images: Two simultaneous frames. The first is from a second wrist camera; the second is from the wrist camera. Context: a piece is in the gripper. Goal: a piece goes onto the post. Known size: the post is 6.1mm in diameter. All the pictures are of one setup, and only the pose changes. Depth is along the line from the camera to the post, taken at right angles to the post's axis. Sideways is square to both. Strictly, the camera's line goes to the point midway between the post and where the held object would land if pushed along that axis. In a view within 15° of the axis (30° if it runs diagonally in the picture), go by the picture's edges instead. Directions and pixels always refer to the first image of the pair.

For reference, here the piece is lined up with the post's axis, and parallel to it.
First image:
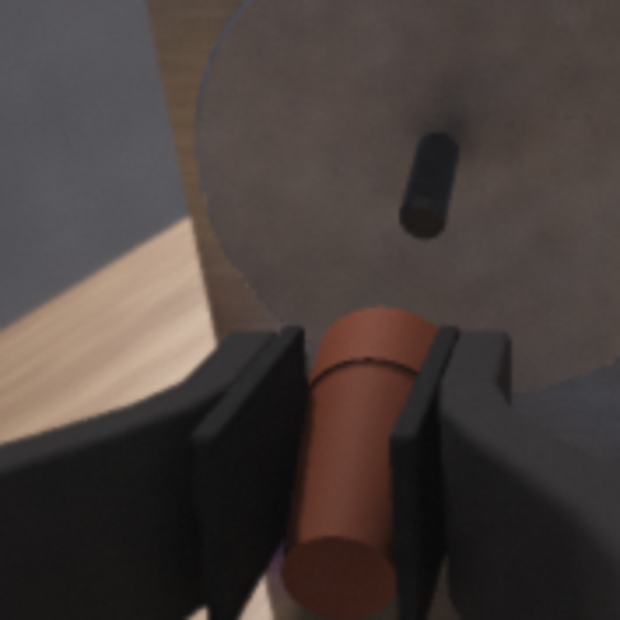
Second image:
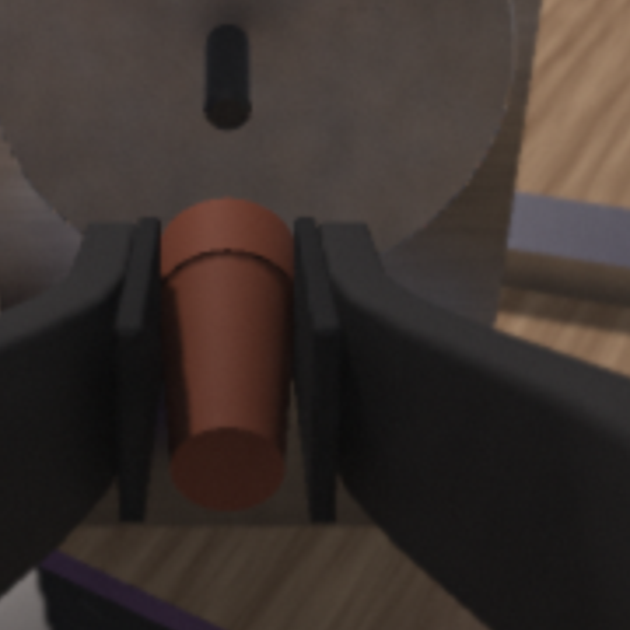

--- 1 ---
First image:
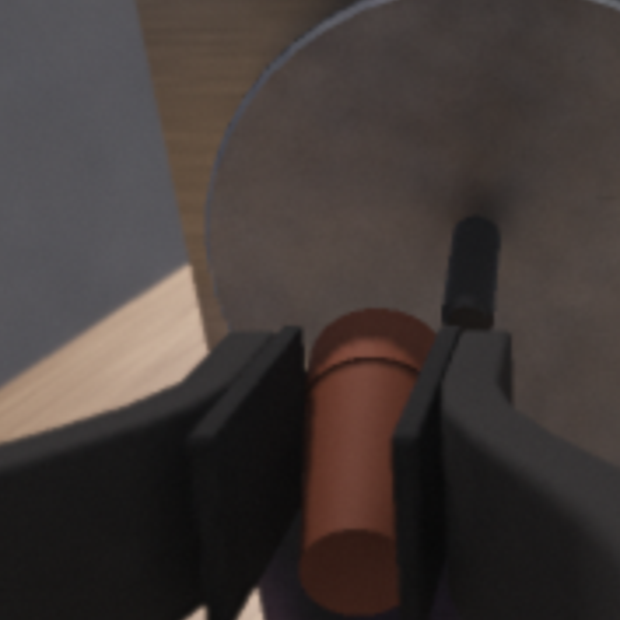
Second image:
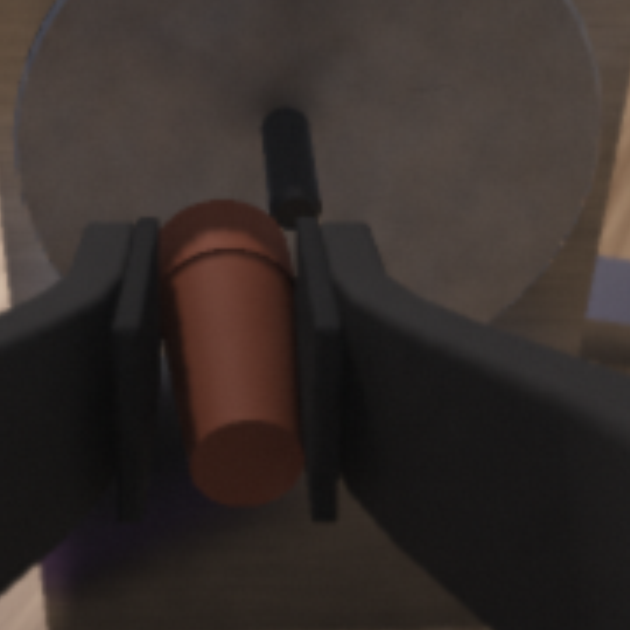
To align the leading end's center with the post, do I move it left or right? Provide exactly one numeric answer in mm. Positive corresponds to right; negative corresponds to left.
+8.6
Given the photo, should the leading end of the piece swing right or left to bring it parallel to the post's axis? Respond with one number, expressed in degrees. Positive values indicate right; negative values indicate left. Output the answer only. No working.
+3
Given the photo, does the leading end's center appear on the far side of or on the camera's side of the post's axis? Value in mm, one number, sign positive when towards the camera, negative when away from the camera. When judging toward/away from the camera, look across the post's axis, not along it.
-2.1
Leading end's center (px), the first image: (380, 366)

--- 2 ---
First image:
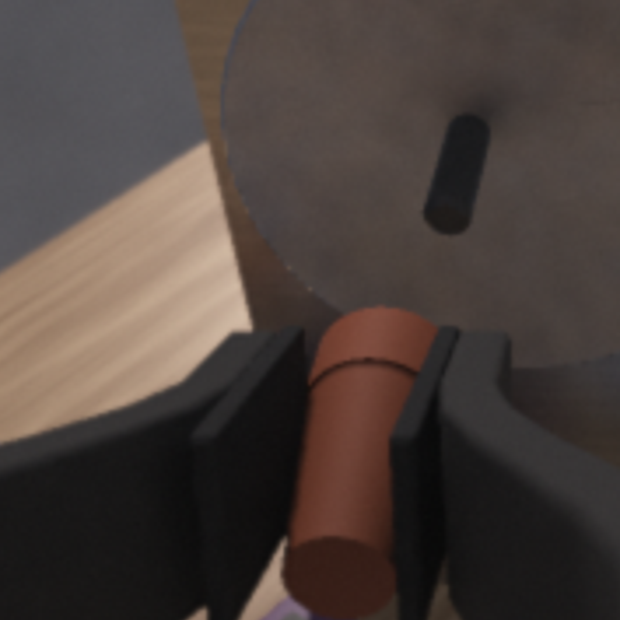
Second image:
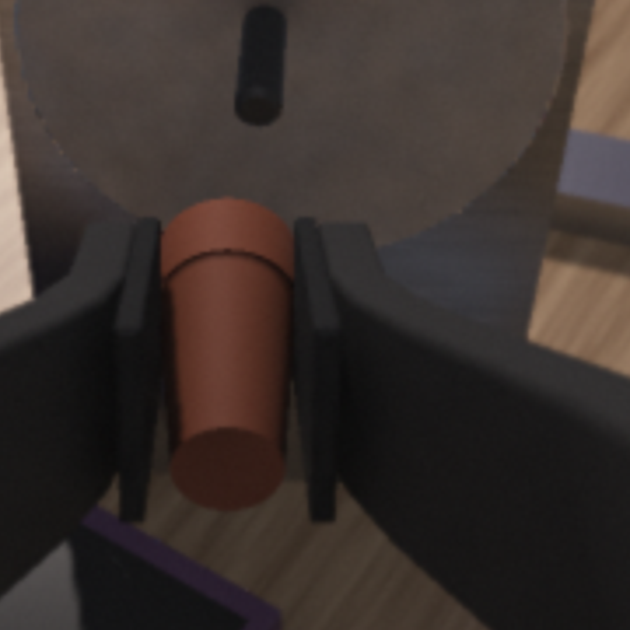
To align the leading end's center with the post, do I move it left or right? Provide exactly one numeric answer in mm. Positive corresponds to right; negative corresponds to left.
+2.0
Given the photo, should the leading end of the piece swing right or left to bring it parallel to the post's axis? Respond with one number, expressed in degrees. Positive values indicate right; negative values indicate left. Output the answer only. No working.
+1
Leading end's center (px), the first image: (388, 364)

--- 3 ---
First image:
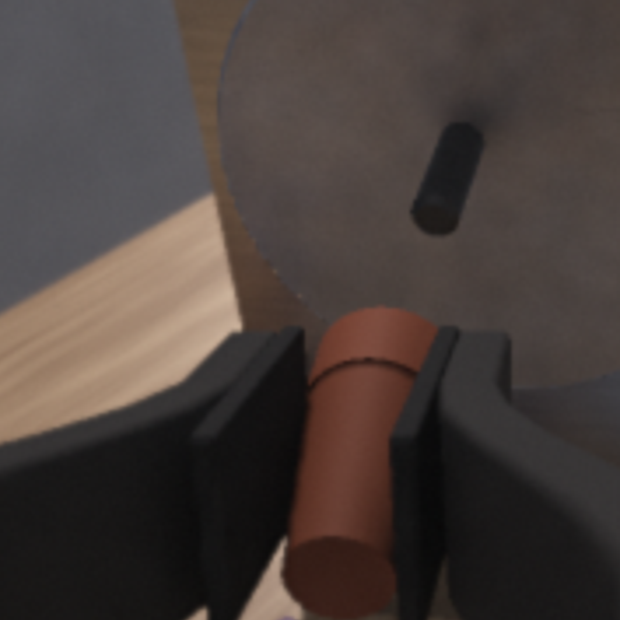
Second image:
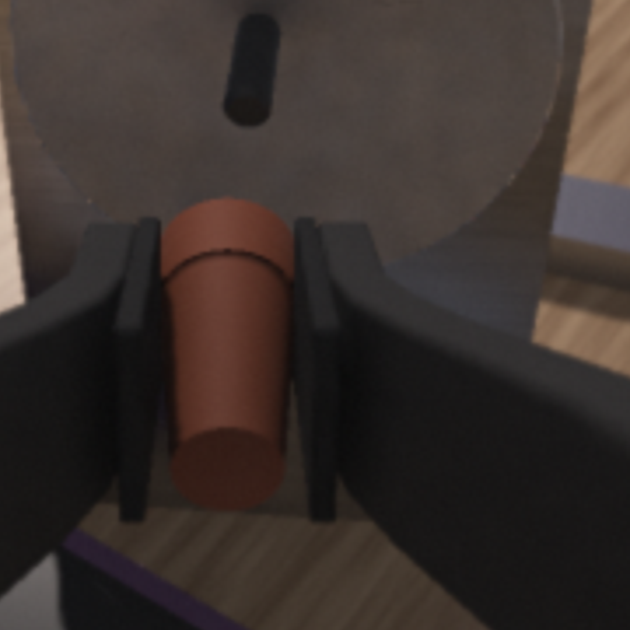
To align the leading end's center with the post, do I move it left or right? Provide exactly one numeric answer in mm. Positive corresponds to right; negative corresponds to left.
-0.8
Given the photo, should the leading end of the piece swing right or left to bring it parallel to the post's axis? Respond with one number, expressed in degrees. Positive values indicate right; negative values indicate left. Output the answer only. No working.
+4
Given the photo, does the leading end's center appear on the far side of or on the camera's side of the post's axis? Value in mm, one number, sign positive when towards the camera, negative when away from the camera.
-2.0
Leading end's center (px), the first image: (388, 364)

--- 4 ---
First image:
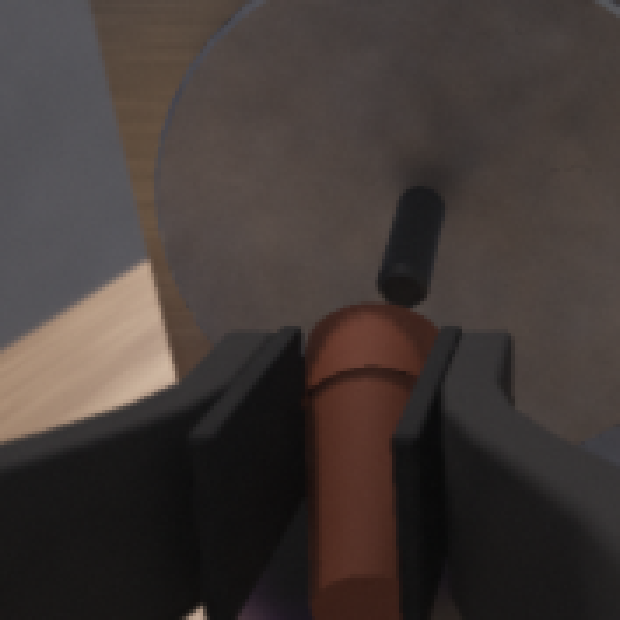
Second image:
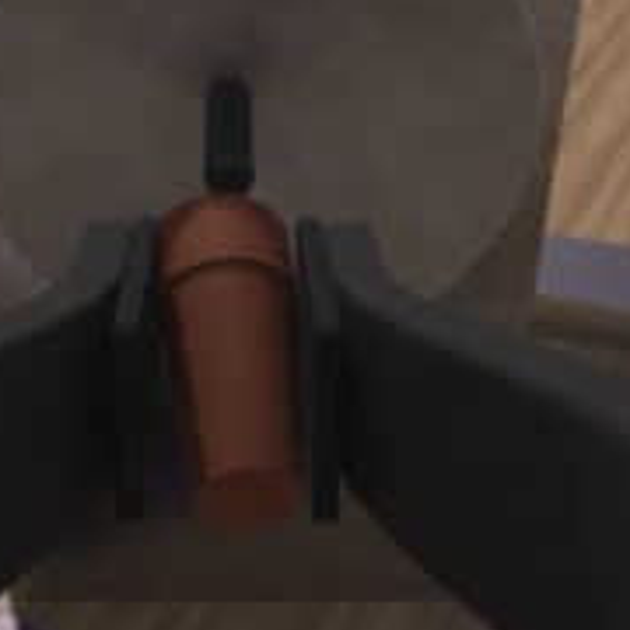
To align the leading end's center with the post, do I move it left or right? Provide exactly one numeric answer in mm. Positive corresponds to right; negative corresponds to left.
+1.1
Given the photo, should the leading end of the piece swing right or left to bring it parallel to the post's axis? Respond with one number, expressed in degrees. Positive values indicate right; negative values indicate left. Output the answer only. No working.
+8
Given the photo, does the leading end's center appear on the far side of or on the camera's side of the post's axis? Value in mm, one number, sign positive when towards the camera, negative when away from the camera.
-0.7
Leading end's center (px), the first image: (377, 352)
